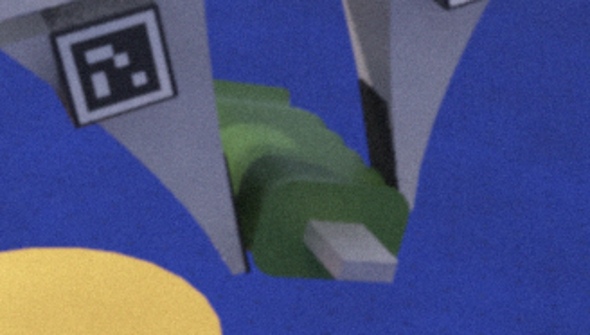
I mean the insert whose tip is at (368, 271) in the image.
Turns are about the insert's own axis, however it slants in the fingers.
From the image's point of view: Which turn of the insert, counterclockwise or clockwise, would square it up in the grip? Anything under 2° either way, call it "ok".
Counterclockwise
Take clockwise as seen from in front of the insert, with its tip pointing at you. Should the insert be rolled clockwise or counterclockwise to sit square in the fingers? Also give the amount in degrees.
Counterclockwise, 26°
